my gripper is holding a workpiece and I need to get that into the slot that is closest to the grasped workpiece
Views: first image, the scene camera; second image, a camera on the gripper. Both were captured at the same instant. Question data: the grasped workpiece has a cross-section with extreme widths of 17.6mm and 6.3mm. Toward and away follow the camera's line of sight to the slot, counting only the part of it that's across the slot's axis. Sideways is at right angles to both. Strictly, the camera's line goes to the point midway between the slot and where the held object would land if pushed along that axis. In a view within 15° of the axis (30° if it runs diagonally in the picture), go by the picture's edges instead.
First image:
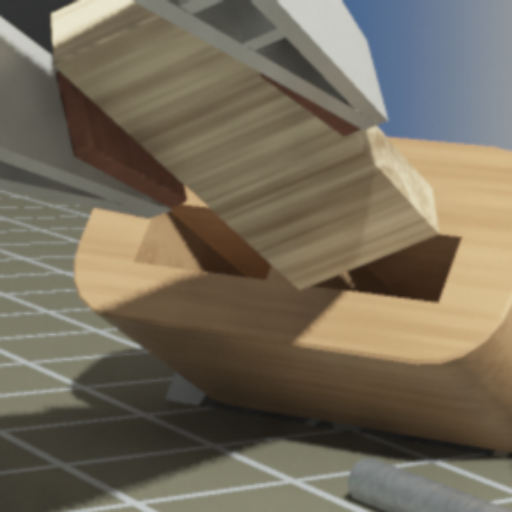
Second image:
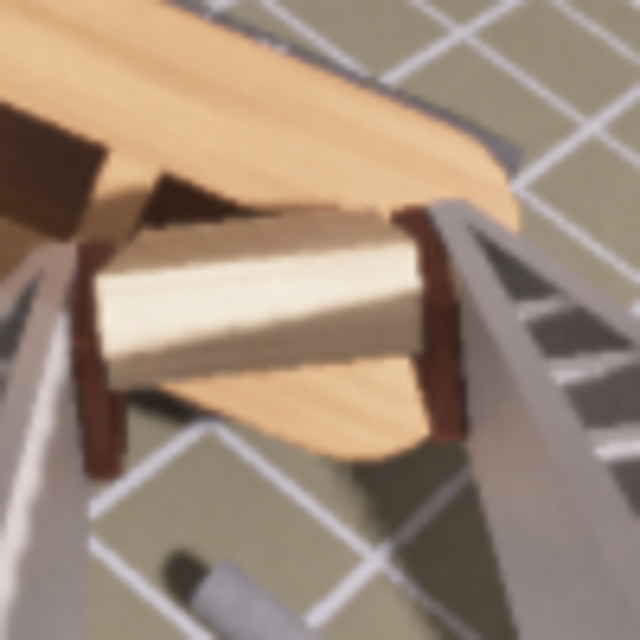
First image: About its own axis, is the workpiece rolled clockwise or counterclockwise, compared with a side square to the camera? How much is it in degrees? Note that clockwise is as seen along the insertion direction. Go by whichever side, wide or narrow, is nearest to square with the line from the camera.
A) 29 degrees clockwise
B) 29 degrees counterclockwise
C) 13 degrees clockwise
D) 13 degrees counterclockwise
A

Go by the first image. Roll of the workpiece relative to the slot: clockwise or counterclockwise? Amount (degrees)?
counterclockwise, 30 degrees

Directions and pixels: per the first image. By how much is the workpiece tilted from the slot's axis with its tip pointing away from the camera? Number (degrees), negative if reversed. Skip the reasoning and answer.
-2

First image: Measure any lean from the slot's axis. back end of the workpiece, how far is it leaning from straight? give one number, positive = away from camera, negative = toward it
+2°

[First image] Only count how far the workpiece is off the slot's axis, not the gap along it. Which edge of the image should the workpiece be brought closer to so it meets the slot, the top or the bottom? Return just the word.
bottom
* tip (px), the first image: (366, 240)
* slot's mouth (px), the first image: (376, 260)
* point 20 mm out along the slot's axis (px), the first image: (285, 170)
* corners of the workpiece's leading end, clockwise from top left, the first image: (295, 246), (432, 189), (440, 234), (300, 291)
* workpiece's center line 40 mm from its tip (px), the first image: (156, 27)
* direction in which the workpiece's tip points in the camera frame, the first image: [0.35, 0.39, 0.85]
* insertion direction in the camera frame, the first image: [0.34, 0.37, 0.87]
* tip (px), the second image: (260, 260)
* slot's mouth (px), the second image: (255, 267)
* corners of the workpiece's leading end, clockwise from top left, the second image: (140, 231), (372, 205), (381, 288), (149, 314)
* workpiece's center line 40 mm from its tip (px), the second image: (260, 309)
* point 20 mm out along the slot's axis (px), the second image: (259, 299)
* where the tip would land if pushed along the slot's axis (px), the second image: (260, 256)
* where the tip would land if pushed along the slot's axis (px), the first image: (379, 253)

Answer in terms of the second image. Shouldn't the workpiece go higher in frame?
No

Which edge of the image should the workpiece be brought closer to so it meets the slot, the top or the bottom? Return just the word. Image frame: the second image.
bottom
